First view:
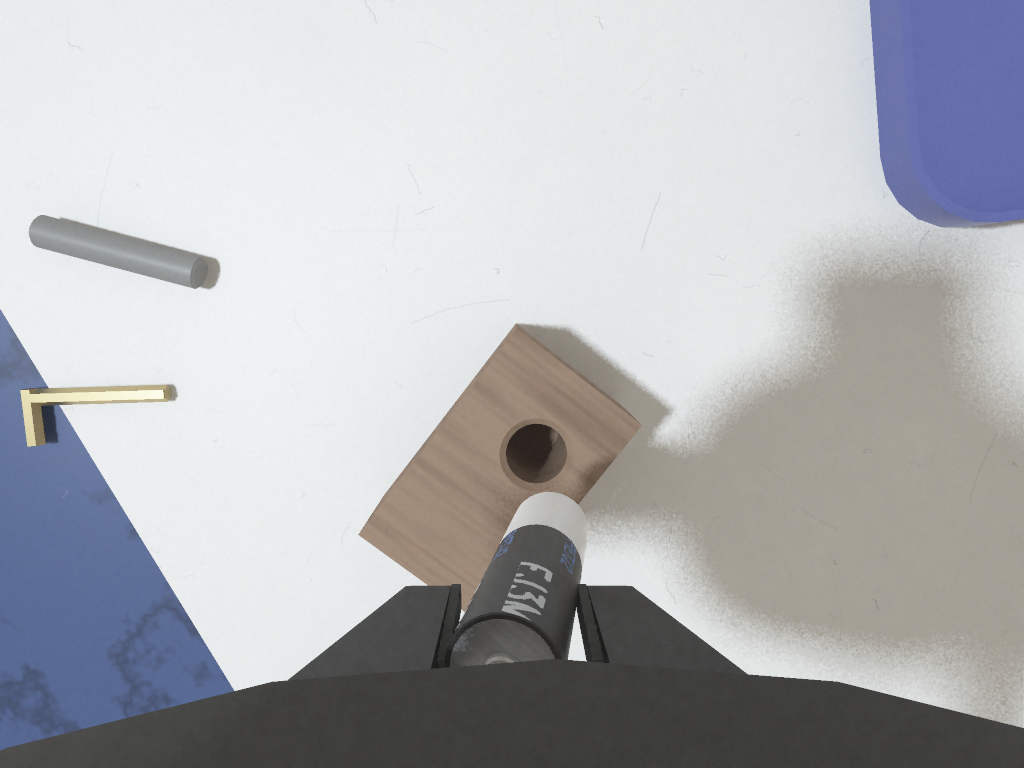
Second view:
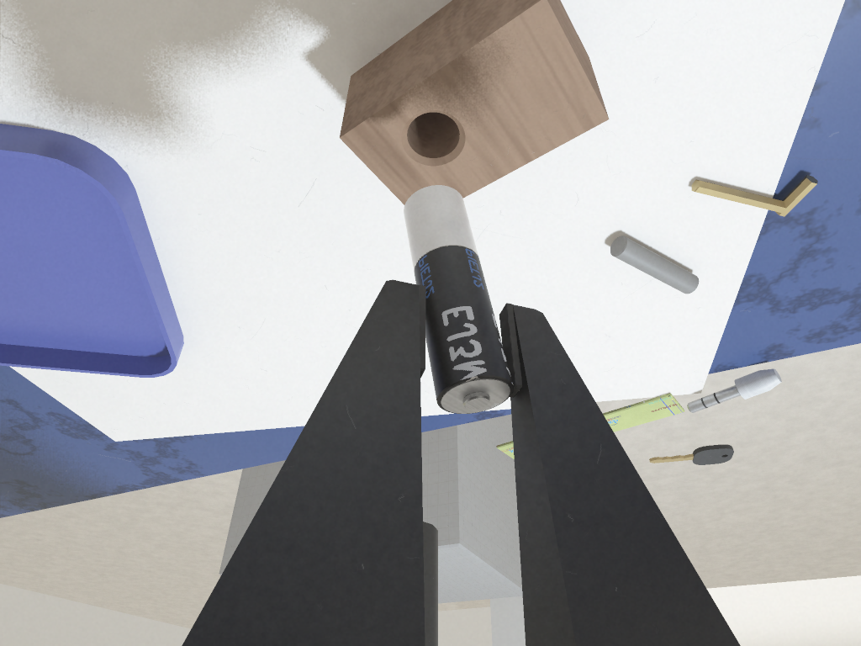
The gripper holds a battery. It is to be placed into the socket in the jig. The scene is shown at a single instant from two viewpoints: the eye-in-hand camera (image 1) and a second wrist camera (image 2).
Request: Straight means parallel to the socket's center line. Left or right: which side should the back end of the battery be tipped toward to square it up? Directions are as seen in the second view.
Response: Left
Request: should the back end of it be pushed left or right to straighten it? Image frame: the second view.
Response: left
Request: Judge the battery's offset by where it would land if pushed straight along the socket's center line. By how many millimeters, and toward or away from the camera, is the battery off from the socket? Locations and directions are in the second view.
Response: 5.8 mm toward the camera.
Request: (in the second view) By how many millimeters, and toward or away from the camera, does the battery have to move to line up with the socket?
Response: 5.8 mm away from the camera.
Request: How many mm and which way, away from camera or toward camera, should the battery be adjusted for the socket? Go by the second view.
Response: 5.8 mm away from the camera.
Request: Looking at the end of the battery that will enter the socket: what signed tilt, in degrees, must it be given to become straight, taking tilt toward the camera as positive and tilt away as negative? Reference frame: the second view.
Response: -3°
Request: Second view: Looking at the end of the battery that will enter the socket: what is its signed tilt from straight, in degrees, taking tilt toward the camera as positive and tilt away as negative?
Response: 3°
